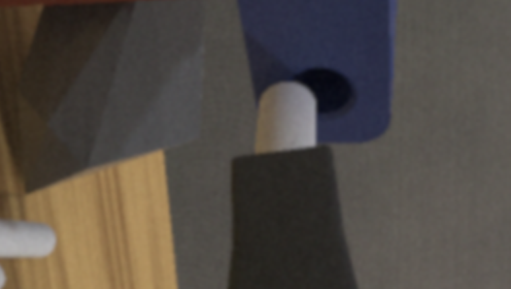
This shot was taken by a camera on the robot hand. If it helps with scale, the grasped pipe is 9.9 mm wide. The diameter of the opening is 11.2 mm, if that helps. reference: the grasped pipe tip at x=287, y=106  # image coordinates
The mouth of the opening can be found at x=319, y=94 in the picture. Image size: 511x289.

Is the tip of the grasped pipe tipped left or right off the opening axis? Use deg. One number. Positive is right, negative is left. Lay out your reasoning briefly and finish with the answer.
Tip at x=287, y=106
10 mm back along its center line: x=285, y=138
If it were straight, that would be at x=281, y=148
The difference has a component of 3.8 px right
At about 5.94 px/mm, that's 3.8 / 5.94 = 0.6 mm
Its rear end leans asin(0.6 / 10) = 3° that way, so its tip points left
=> -3

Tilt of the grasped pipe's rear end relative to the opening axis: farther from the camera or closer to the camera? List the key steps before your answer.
If it were straight, the grasped pipe would be seen about 45° from end-on
It's seen about 32° from end-on
Its rear end leans 45 - 32 = 13° closer to the camera, so its tip points farther from the camera
=> closer

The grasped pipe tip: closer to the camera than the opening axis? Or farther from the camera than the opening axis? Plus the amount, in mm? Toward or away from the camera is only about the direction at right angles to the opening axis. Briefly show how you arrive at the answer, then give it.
Tip at x=287, y=106, opening at x=319, y=94
Gap along the axis ≈ 2.3 mm
Pushed straight in, it lands at x=288, y=97
Its miss has a component of 6.1 px farther from the camera
Scale that way ≈ 4.13 px/mm
Offset = 6.1 / 4.13 = 1.5 mm
=> farther, 1.5 mm
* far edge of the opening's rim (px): x=316, y=117
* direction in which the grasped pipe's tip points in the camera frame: [0.11, -0.65, 0.75]
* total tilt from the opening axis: 13 degrees
